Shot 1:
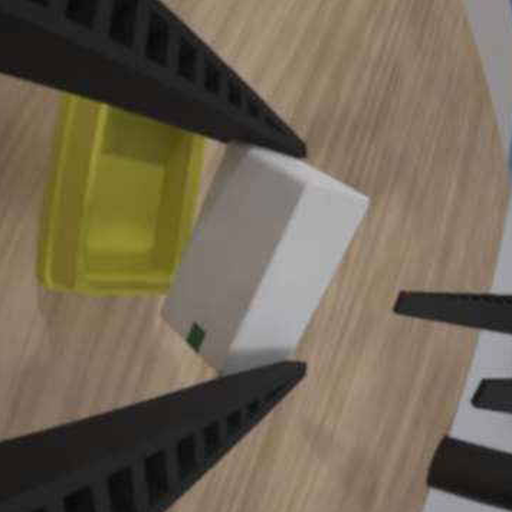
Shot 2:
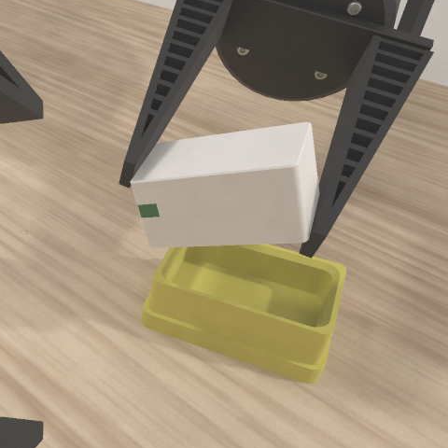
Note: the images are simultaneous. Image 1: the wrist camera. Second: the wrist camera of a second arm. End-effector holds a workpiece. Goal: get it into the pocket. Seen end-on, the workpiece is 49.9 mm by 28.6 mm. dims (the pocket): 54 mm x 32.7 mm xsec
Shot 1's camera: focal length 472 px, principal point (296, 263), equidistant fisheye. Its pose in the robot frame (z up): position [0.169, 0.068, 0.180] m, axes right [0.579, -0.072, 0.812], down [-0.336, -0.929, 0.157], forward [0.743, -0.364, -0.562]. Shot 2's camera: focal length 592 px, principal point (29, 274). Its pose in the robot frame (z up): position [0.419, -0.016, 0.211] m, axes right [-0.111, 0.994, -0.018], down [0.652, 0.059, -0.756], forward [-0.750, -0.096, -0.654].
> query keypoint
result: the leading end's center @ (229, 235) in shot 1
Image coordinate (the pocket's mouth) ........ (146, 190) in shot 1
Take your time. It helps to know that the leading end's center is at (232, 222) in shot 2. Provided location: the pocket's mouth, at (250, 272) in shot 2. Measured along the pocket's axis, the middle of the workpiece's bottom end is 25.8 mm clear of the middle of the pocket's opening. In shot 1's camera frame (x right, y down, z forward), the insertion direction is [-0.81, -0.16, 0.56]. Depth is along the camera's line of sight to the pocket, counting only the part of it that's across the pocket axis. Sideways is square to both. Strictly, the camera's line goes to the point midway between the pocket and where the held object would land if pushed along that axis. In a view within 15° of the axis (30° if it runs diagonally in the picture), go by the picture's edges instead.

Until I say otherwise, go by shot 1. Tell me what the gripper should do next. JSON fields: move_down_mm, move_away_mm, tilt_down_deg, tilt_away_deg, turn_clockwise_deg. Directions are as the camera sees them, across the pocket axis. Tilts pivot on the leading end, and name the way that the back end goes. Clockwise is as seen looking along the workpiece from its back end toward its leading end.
{"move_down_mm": -9.5, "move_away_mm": -9.6, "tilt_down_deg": -21, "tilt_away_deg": 0, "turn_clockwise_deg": 1}
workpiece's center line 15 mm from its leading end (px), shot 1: (267, 263)
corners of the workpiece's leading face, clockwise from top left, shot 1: (230, 138), (297, 160), (229, 309), (158, 315)
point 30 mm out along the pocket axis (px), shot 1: (220, 196)
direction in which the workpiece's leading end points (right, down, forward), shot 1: [-0.71, -0.50, 0.49]
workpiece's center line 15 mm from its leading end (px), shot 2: (223, 182)
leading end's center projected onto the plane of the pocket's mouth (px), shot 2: (217, 280)
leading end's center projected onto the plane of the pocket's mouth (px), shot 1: (167, 225)

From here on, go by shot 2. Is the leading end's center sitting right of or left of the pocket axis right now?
left

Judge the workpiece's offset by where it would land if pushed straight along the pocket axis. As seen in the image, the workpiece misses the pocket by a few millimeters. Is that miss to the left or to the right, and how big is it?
To the left, 10.1 mm

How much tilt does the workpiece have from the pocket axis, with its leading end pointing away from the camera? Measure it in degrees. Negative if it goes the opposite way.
-1
